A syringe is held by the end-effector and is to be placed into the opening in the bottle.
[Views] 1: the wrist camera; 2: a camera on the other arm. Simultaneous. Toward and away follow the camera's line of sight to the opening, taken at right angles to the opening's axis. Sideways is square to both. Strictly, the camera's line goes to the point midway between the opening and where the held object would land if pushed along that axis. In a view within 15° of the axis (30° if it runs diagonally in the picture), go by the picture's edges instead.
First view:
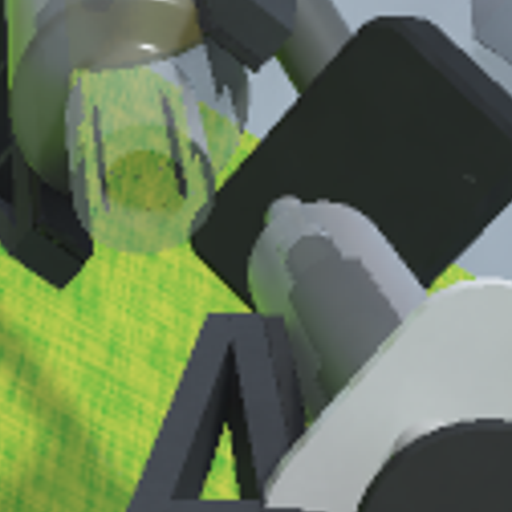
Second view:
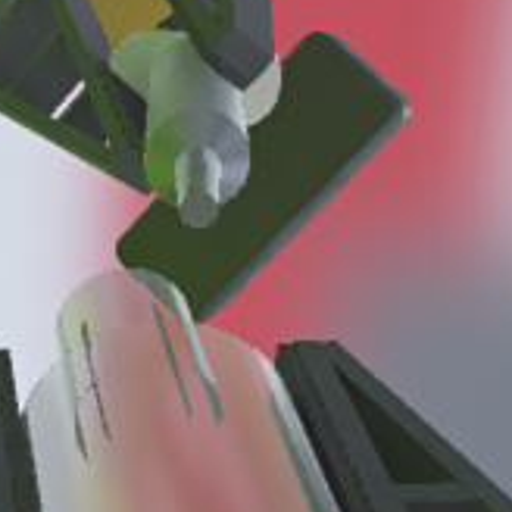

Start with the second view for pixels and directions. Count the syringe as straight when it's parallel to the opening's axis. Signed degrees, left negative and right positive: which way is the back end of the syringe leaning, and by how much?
+6°
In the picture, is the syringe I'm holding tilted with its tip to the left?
Yes
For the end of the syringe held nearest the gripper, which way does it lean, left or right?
right
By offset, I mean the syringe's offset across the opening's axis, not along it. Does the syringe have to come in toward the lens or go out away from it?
out
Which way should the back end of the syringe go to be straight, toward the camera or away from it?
Toward the camera, by 11°.
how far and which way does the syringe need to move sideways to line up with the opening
10.6 mm left
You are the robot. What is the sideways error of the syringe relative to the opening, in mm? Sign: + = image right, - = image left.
+10.6 mm
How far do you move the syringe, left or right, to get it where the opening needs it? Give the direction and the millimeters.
10.6 mm left
